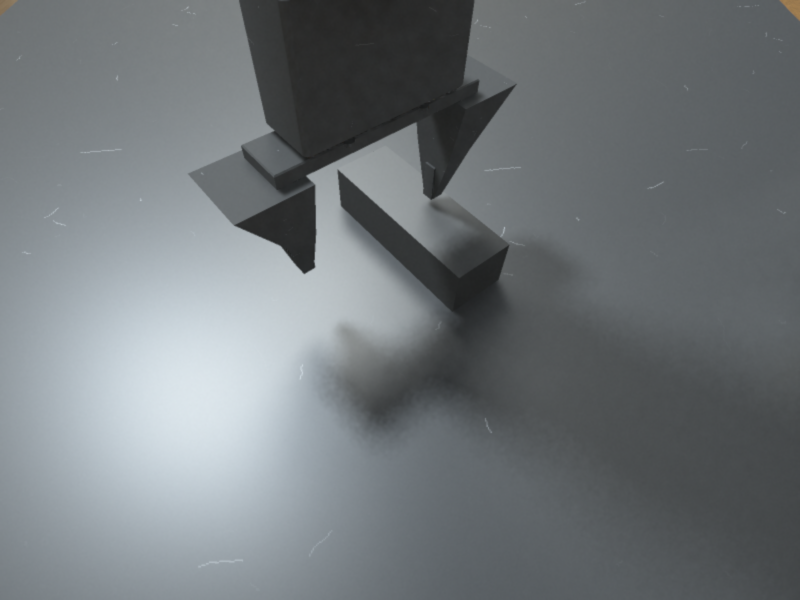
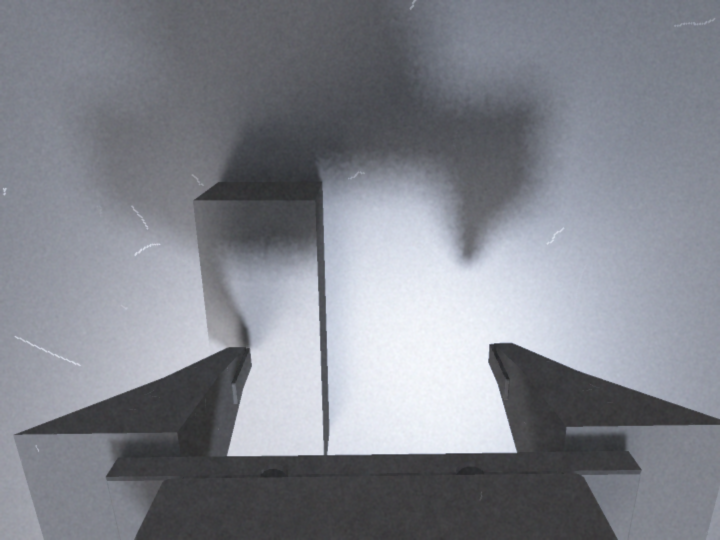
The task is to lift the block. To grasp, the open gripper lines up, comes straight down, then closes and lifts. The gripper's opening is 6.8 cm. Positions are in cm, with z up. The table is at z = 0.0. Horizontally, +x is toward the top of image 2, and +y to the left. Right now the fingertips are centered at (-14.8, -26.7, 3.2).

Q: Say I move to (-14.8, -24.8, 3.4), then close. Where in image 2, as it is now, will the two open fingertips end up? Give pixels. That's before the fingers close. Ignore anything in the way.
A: (182, 362) and (422, 358)

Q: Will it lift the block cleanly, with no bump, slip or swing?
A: No
